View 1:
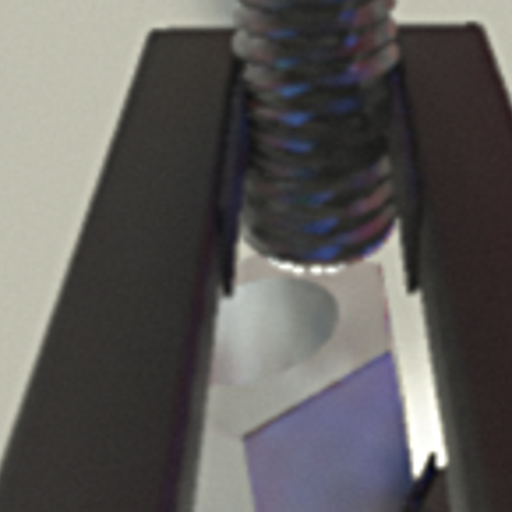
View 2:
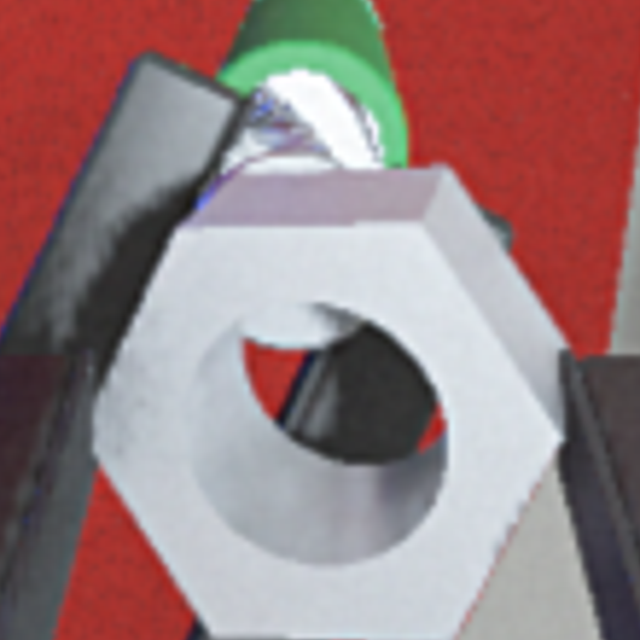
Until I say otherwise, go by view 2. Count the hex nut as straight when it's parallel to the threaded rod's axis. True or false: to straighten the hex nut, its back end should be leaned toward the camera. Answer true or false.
true
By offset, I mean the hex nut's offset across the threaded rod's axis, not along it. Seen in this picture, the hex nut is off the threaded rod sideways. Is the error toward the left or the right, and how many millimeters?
Toward the right, 6 mm
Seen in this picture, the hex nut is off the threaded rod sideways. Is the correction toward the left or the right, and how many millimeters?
Toward the left, 6 mm
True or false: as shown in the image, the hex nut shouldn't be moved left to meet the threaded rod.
False
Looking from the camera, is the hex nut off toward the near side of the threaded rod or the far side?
Far side
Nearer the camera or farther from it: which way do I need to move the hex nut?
Nearer the camera.
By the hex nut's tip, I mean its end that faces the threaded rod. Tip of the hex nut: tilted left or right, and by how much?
Right by 12°
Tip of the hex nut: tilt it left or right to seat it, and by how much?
Left by 12°
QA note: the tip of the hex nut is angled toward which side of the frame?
Right
